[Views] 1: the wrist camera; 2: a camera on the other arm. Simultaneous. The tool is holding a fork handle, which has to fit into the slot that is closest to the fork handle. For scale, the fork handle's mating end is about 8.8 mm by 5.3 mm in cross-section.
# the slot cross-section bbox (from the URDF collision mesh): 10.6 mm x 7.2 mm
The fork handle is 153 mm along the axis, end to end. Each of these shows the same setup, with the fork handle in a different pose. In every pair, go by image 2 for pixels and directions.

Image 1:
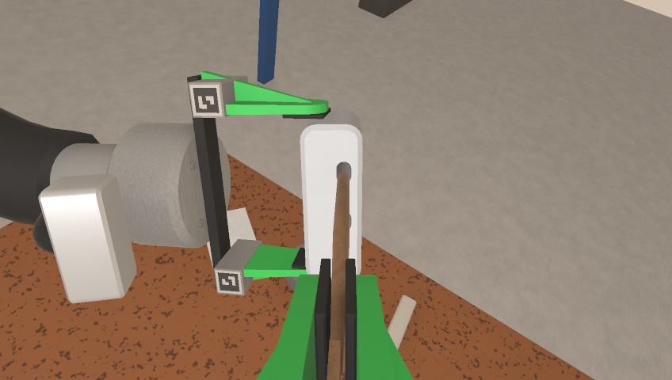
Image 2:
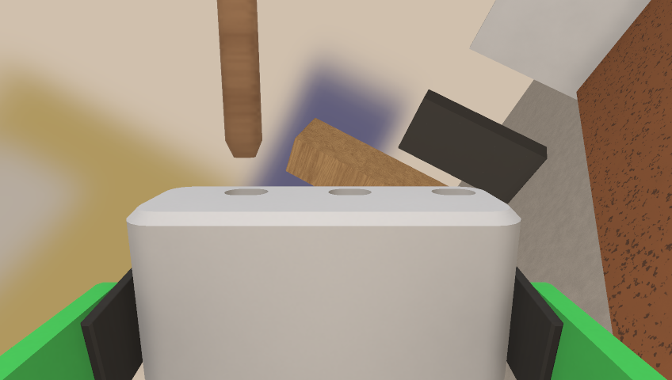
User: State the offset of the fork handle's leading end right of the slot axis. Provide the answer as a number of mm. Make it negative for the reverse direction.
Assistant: 0.0

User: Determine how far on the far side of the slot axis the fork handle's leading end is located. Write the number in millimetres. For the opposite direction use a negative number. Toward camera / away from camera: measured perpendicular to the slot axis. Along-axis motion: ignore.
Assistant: 0.0

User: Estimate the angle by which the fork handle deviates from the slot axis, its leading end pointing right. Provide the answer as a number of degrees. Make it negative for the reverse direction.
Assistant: 0

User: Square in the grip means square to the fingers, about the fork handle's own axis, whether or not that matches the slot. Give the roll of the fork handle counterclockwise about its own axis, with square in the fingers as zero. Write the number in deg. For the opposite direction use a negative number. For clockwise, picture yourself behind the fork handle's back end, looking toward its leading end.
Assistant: 0

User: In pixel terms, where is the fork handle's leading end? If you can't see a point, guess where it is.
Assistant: (244, 156)

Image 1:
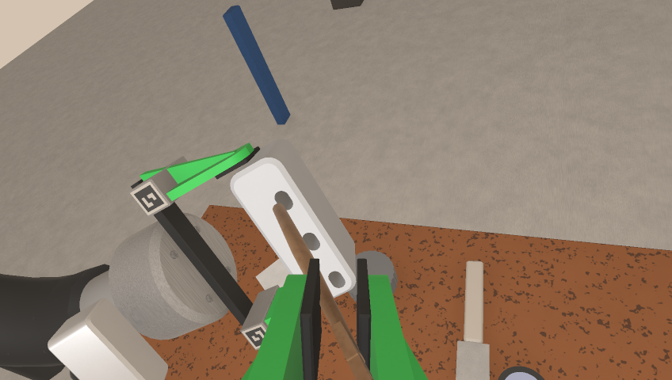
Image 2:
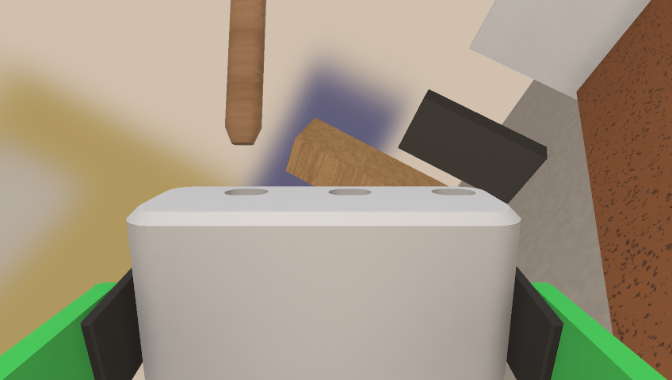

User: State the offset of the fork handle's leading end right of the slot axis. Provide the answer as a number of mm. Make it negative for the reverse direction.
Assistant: -0.3

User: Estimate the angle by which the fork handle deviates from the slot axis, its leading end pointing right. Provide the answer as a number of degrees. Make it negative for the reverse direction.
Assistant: -5

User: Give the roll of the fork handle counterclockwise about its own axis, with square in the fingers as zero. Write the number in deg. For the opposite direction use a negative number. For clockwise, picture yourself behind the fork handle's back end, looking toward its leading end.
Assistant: 27

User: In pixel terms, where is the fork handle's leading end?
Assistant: (242, 143)
